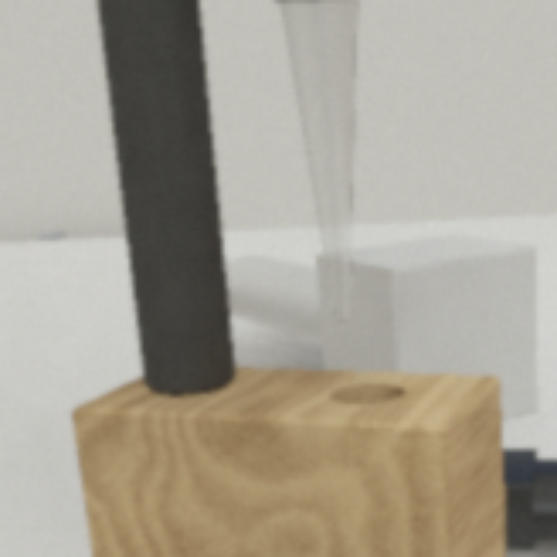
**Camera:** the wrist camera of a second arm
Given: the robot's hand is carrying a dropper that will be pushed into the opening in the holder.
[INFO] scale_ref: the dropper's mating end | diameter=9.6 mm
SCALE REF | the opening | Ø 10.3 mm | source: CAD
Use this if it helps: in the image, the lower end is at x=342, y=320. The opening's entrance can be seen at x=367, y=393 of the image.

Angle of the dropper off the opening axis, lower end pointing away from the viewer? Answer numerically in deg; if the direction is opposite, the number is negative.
-2.2
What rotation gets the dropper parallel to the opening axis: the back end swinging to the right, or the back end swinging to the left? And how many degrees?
0.4° right
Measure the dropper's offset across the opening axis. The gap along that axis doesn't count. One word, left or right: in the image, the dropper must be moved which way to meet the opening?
right
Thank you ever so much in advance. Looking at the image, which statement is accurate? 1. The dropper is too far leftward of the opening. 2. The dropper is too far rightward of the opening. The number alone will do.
1
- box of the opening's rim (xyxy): [328, 383, 405, 404]
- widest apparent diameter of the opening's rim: 77 px
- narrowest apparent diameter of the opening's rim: 20 px
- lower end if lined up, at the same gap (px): x=362, y=316
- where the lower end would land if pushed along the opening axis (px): x=347, y=397
